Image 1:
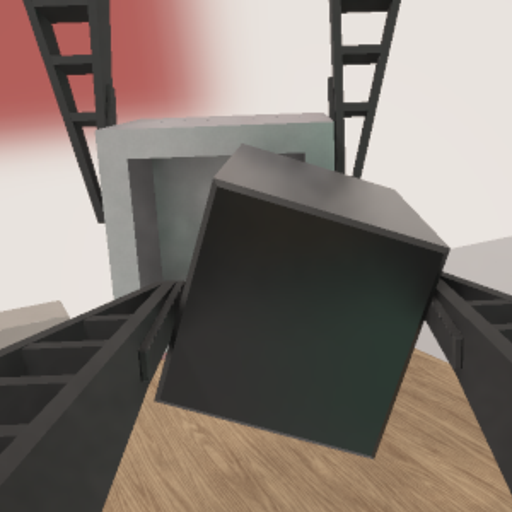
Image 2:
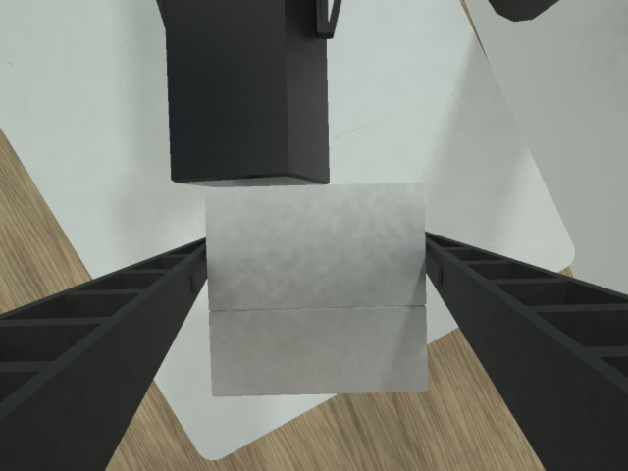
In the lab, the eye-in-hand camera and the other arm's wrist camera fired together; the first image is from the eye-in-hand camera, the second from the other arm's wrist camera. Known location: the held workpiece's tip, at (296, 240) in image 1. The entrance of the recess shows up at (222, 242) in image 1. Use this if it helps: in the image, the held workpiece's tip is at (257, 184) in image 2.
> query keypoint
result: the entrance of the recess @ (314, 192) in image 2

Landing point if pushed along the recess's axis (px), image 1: (296, 238)
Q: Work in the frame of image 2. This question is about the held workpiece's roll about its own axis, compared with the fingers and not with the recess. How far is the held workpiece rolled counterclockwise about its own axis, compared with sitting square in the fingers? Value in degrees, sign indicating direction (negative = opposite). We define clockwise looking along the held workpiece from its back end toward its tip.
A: -19
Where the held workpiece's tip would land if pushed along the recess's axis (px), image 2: (257, 193)
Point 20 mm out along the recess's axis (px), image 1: (213, 263)
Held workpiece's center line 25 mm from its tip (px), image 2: (254, 100)
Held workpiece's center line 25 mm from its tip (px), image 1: (296, 267)
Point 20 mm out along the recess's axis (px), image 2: (312, 125)
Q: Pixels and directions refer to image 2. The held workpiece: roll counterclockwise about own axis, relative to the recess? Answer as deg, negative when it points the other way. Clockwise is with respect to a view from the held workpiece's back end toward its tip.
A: -19
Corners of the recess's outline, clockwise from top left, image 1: (127, 159), (305, 152), (311, 321), (144, 327)
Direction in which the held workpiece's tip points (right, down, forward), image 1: [-0.02, -0.27, 0.96]
